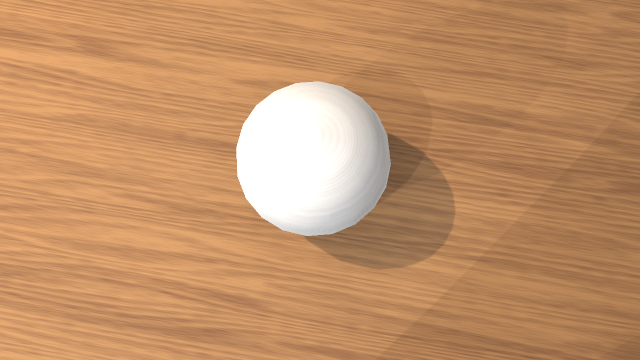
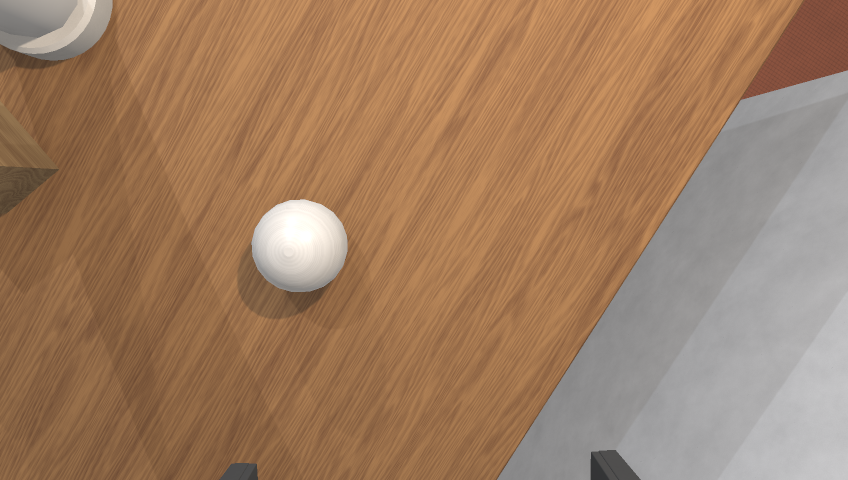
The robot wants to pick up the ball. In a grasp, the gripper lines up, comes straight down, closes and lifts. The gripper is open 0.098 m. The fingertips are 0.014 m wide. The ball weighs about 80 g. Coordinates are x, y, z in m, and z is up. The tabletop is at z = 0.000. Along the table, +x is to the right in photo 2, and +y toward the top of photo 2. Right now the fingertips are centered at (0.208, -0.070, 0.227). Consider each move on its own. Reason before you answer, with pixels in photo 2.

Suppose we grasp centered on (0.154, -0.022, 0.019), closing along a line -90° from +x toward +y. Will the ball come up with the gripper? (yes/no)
Open fingertips: (342, 173) and (345, 310)
Their height above the table: 0.019 m
Way in: clear.
The fingers overlap it by 0.036 m from their tips.
They meet a corner or a slope.
That's too steep for friction to hold.
Answer: no

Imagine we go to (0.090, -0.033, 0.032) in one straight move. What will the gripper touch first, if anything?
Path of the gripper's tip: (425, 479) to (248, 260)
Height above the table: 0.227 m to 0.032 m
After 0.209 m, a finger hits the ball at (331, 258).
Answer: The ball
